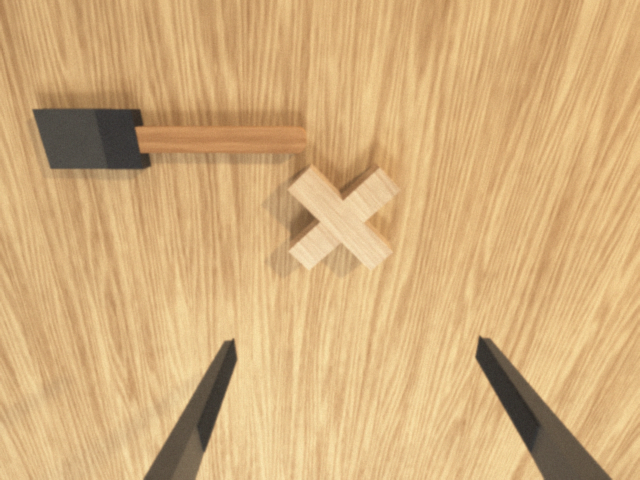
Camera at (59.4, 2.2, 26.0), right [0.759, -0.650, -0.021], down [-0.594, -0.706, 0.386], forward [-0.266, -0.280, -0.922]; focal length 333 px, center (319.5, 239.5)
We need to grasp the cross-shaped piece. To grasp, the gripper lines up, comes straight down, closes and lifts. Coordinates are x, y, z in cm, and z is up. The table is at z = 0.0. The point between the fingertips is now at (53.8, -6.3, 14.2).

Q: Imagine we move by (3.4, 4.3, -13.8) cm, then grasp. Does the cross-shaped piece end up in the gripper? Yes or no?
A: No

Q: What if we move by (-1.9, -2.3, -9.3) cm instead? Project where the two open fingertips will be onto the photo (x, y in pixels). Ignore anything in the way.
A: (273, 294) and (417, 292)

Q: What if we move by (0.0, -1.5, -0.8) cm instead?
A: (263, 356) and (486, 354)
